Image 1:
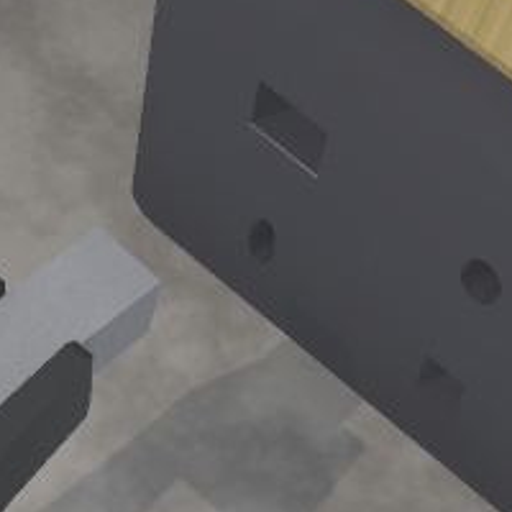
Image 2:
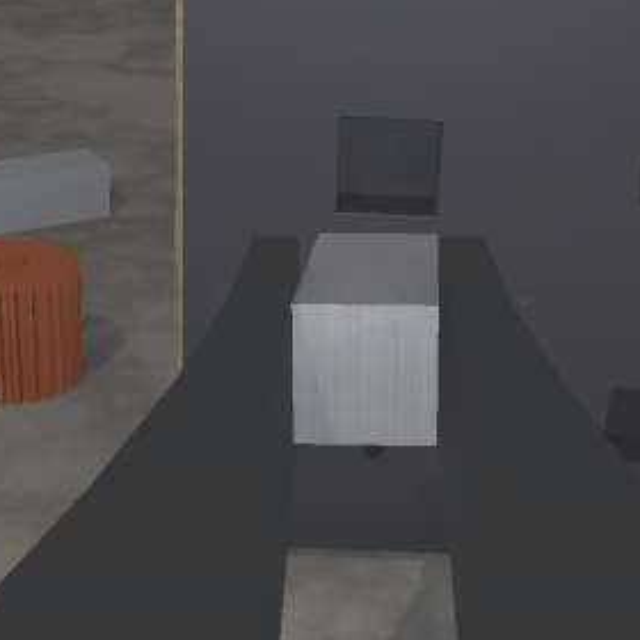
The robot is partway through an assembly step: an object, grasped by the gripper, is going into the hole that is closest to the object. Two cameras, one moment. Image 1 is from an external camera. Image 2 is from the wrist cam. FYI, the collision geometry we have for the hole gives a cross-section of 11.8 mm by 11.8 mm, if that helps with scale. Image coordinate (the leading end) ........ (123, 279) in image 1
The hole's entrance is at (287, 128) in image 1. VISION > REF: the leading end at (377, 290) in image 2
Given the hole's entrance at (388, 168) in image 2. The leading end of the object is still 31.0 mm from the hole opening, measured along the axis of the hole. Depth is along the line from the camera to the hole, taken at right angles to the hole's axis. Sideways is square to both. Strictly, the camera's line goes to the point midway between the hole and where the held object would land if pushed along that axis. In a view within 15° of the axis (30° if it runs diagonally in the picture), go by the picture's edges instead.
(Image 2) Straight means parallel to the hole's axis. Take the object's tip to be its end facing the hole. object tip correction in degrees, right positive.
-2
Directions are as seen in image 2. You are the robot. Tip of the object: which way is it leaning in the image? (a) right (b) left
a
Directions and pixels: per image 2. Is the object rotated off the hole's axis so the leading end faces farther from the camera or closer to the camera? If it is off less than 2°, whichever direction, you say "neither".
Farther
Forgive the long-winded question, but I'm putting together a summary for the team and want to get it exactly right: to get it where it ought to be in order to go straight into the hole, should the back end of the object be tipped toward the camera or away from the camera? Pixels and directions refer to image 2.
Away
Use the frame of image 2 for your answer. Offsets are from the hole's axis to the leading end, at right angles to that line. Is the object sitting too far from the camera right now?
Yes
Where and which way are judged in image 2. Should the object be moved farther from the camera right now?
No
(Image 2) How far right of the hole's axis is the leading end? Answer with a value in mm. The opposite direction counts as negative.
-1.5
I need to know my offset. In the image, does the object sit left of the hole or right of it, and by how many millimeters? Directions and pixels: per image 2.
Left of it, 1.5 mm
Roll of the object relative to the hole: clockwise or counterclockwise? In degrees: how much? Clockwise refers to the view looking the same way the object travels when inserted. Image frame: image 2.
3° counterclockwise
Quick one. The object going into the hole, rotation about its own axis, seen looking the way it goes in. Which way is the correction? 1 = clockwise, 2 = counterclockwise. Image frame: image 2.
1
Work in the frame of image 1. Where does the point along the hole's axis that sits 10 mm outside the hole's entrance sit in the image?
(238, 175)
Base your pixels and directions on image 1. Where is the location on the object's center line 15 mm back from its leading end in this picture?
(42, 340)
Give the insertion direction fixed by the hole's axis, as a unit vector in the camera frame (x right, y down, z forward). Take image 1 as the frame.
[0.70, -0.63, 0.34]
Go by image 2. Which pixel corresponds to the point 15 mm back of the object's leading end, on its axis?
(371, 329)
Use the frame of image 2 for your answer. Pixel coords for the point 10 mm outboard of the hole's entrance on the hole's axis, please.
(389, 197)
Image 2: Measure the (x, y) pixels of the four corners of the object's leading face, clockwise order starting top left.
(319, 232), (437, 234), (435, 348), (319, 346)
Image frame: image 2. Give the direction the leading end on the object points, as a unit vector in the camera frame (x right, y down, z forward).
[0.04, -0.23, 0.97]
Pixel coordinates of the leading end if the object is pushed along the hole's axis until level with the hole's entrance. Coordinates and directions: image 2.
(376, 185)
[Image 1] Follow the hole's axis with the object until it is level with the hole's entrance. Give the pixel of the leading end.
(278, 131)
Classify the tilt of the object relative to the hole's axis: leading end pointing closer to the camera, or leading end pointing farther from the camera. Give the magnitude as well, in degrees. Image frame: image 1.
9° farther
